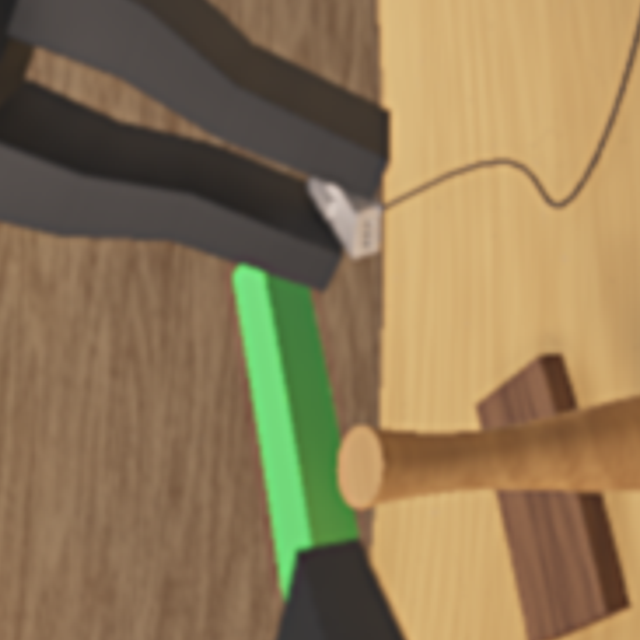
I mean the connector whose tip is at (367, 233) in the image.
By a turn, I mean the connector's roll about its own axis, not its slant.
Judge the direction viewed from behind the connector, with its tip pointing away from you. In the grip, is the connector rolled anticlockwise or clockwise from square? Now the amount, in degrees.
26 degrees clockwise

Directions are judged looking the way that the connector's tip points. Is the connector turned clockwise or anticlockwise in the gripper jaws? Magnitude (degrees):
26 degrees clockwise

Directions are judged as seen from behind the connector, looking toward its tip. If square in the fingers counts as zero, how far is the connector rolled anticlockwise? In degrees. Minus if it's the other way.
-26

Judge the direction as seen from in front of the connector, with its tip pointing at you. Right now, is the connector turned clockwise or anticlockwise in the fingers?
anticlockwise
